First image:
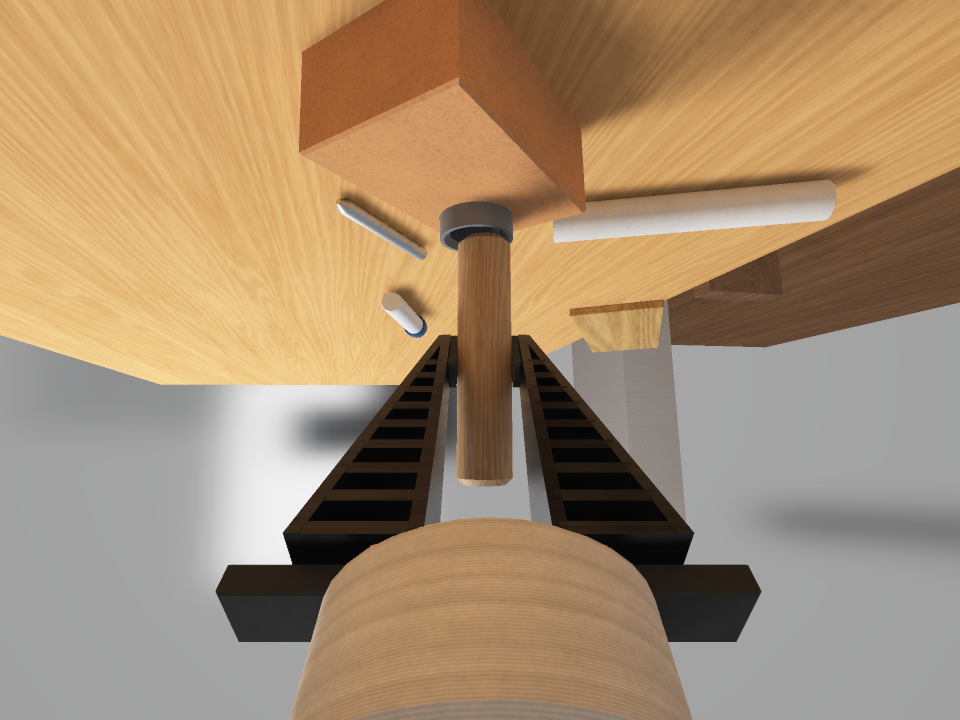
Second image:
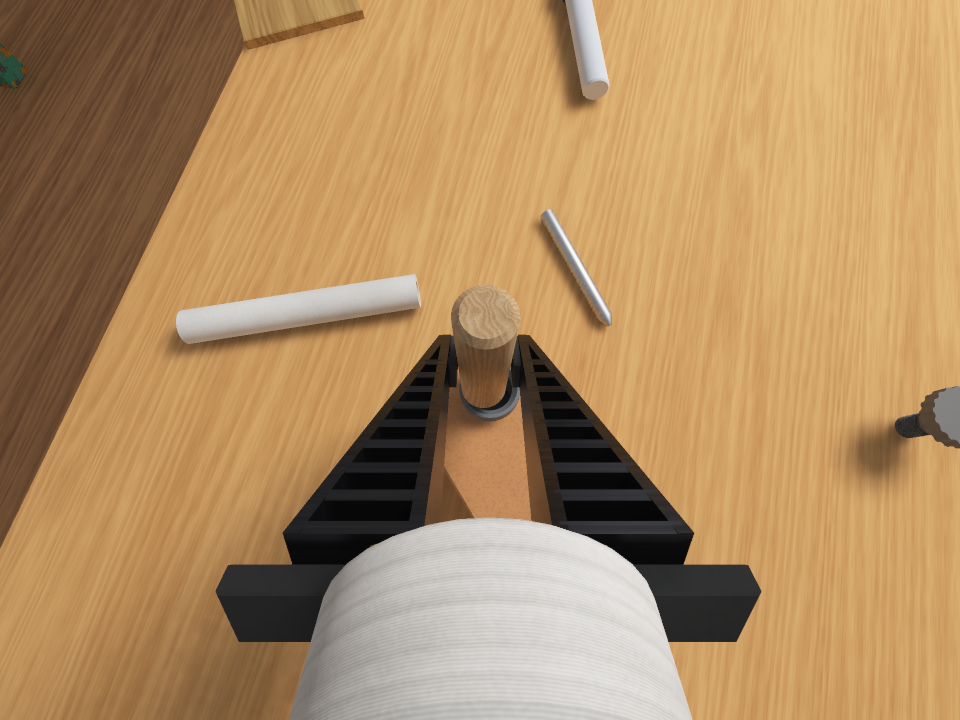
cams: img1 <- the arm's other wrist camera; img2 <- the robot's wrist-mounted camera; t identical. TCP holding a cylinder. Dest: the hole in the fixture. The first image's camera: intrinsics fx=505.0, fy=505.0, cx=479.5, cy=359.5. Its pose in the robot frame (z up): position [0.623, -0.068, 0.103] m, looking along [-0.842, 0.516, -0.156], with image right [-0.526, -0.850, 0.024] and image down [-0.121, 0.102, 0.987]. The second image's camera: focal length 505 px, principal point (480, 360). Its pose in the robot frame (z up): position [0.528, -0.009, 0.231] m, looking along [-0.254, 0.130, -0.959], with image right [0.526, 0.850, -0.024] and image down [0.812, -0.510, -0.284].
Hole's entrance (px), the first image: (476, 239)
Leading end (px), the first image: (484, 240)
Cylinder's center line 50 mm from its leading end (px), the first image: (484, 391)
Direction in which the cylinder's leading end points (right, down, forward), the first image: [0.00, -0.99, 0.16]
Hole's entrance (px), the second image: (490, 387)
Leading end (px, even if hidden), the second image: (483, 387)
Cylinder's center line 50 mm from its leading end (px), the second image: (484, 348)
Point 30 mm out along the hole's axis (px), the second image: (489, 366)
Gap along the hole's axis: 0.3 mm
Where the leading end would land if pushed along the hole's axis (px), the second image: (483, 387)
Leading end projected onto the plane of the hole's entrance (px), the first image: (484, 239)
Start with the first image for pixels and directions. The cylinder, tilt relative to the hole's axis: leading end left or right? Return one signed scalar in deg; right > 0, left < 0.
1
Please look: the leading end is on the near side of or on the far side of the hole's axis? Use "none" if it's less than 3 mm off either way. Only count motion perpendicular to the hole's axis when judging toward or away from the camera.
none
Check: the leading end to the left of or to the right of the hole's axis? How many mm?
Right, 2.5 mm
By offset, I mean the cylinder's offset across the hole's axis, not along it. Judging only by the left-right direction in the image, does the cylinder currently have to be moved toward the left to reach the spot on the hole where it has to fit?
Yes
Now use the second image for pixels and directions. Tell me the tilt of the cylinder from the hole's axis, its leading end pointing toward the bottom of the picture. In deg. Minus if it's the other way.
0
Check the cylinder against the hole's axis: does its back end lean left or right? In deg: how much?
Right, 1°
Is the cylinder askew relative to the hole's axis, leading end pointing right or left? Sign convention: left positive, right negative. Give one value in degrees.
1
